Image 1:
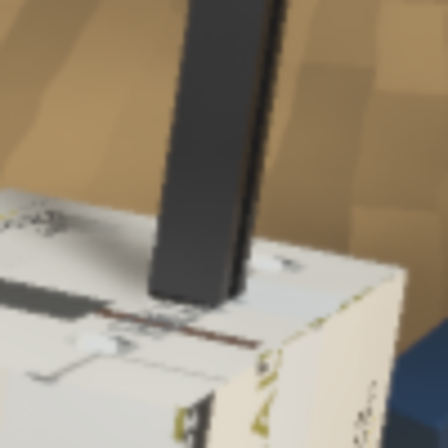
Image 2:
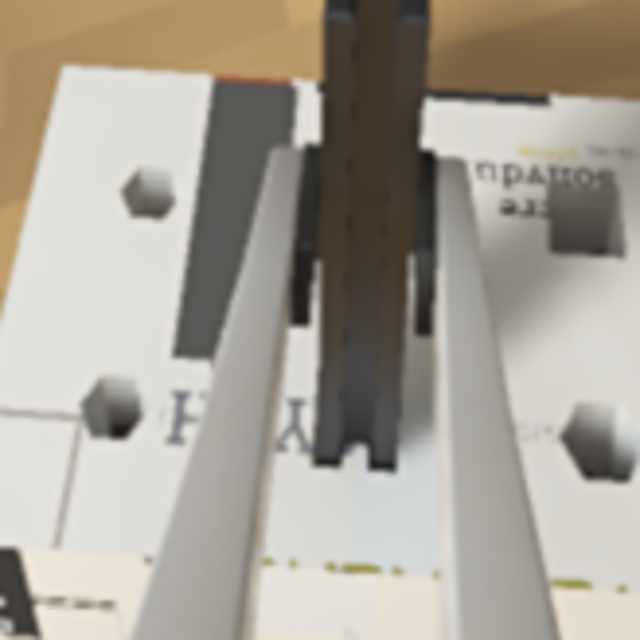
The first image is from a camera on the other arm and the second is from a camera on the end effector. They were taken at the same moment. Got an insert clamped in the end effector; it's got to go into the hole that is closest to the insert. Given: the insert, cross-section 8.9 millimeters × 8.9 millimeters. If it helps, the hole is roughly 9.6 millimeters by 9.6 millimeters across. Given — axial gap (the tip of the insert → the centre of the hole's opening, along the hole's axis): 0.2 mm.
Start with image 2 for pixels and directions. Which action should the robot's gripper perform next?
It's lined up and straight, so push it straight in.
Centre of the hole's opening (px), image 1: (197, 298)
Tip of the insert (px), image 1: (195, 296)
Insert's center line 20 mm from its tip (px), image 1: (220, 128)
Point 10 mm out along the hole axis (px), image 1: (209, 214)
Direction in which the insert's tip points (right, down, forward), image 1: [-0.16, 0.98, 0.10]
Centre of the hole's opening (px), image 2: (356, 424)
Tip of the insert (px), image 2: (357, 421)
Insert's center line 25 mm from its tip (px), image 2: (363, 304)
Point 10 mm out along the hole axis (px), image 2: (359, 380)
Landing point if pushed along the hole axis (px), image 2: (357, 422)
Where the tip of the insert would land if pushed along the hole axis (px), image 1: (195, 297)
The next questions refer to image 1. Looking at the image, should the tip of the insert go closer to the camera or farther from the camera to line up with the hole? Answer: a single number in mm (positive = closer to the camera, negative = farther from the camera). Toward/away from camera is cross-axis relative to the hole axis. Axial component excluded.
0.1
